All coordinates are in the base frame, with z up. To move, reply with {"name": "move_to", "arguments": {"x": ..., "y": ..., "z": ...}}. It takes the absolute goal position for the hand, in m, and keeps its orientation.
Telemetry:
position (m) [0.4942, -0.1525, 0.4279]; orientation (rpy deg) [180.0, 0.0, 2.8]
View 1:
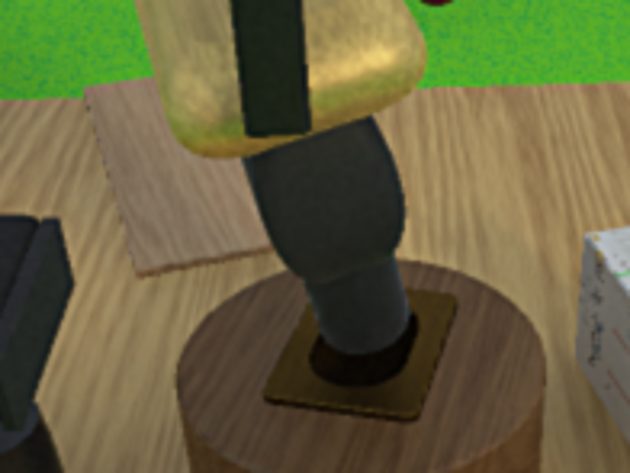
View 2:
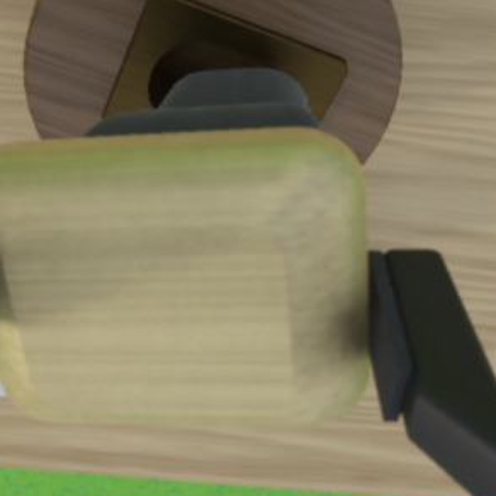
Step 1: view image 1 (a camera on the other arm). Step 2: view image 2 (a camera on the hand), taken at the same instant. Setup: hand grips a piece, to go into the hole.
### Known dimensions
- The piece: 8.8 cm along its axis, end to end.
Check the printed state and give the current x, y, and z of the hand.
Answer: [0.4942, -0.1525, 0.4279]
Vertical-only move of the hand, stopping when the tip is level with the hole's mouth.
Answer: {"name": "move_to", "arguments": {"x": 0.4942, "y": -0.1525, "z": 0.4193}}
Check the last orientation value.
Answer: [180.0, 0.0, 2.8]
